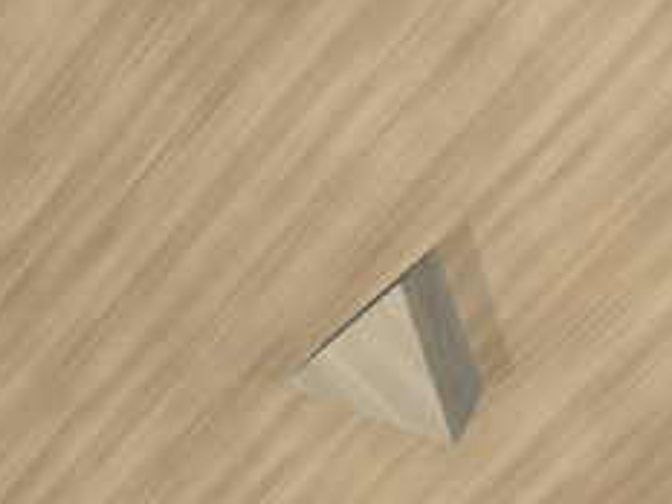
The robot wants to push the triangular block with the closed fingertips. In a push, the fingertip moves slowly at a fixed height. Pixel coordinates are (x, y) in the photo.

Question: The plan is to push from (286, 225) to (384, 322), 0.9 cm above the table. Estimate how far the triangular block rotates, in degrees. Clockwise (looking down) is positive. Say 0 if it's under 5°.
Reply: 0
